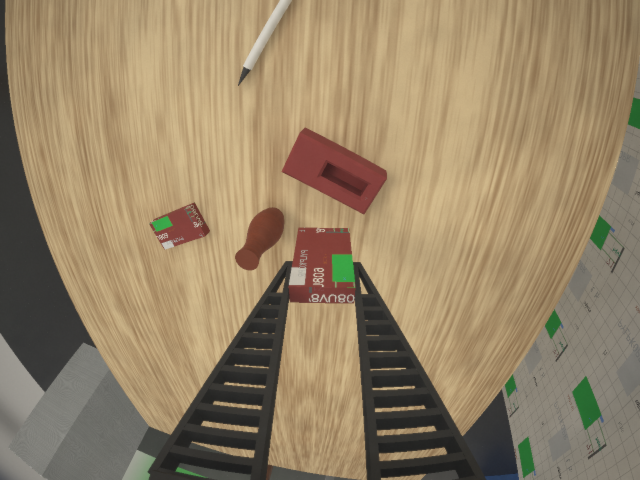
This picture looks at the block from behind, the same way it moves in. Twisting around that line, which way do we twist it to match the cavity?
Clockwise.
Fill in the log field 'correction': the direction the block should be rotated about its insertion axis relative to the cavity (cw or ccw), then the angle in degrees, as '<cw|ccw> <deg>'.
cw 26
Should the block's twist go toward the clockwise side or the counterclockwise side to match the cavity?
clockwise
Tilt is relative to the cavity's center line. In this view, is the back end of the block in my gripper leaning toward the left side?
No
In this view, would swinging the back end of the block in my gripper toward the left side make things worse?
No
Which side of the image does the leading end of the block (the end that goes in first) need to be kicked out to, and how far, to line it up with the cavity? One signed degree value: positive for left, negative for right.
-8°
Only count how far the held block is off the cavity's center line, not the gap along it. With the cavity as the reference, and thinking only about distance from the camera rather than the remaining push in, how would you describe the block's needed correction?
Closer to the camera
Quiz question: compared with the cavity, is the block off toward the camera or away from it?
Away from it
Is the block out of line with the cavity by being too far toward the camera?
No
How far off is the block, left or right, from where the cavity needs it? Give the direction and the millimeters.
2.8 mm left
